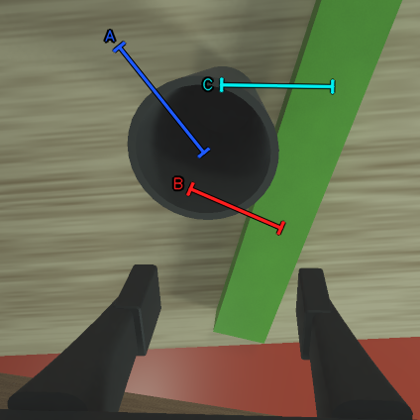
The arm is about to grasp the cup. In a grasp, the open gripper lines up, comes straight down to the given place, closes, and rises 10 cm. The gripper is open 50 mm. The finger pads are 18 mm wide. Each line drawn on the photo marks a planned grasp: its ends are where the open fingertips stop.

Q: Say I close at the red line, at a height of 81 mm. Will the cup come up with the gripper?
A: No
